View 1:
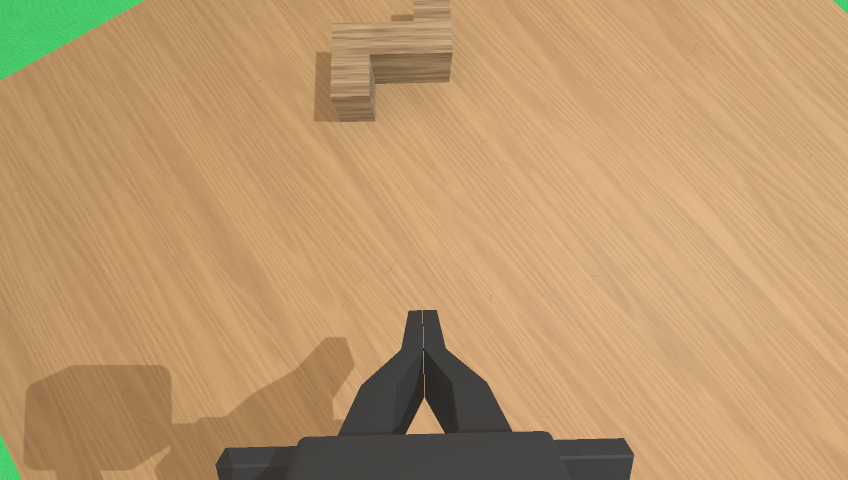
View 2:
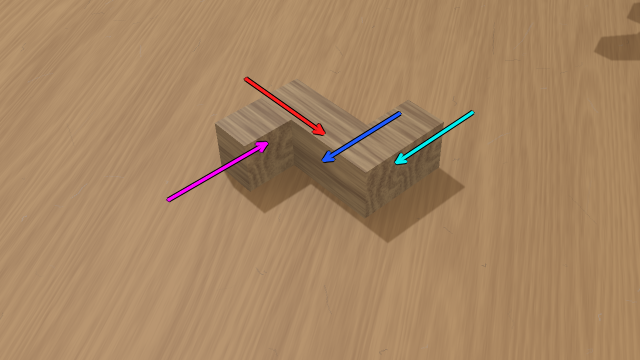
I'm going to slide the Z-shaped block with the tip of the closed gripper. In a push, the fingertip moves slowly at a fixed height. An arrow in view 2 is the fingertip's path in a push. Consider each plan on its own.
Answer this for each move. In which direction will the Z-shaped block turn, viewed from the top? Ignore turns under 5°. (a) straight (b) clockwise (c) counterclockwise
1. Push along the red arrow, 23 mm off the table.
a
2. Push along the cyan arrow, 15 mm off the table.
b
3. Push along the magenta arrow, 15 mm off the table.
b
